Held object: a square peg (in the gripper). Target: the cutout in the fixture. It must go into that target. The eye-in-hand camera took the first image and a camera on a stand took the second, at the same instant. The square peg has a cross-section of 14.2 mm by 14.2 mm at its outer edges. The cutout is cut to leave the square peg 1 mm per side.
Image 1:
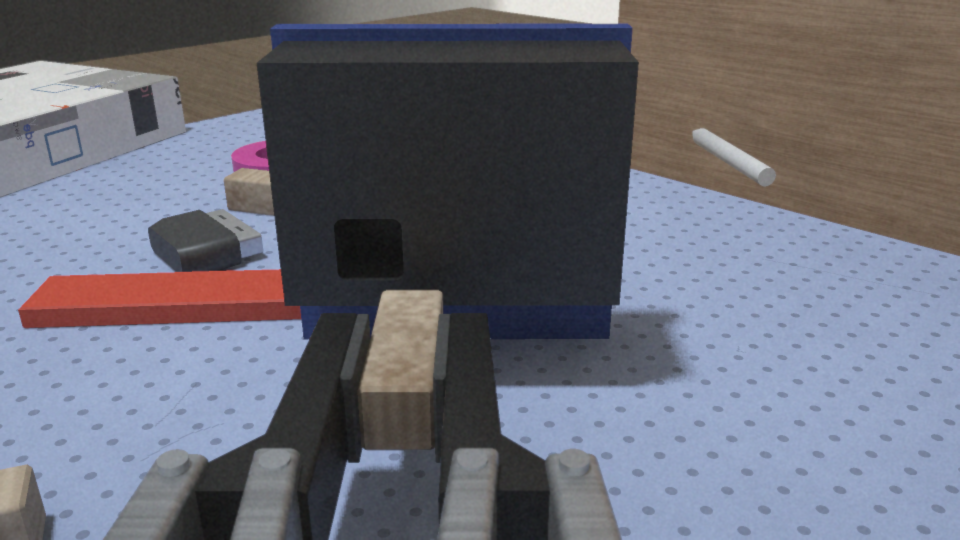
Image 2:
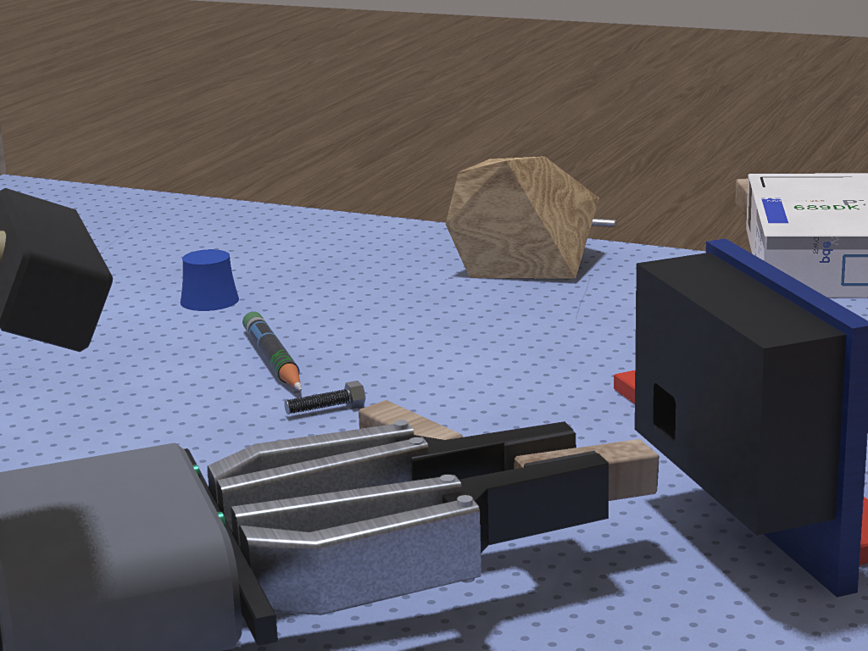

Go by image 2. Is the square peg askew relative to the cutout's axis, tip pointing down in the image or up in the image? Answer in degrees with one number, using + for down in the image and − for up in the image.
2

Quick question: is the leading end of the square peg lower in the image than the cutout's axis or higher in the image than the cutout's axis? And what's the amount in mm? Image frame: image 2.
Lower, 16.1 mm

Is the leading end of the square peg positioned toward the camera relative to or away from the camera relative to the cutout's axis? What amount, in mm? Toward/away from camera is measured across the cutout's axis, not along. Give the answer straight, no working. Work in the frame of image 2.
Toward, 4.1 mm

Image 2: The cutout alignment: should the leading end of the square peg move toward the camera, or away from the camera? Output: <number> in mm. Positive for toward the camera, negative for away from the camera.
-4.1

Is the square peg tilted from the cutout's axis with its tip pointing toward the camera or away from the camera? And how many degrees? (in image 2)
Away, 2°
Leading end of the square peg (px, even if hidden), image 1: (413, 316)
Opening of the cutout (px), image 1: (369, 250)
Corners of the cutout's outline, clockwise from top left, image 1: (333, 219), (401, 219), (404, 280), (338, 280)
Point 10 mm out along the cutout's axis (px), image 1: (363, 267)
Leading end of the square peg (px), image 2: (649, 466)
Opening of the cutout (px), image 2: (664, 412)
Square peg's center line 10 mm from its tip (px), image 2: (621, 470)
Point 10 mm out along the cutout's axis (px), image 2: (636, 417)
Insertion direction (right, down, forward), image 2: [0.94, -0.15, 0.30]
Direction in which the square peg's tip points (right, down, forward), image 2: [0.94, -0.11, 0.32]
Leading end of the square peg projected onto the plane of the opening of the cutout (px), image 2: (678, 460)
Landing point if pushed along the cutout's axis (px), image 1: (416, 296)
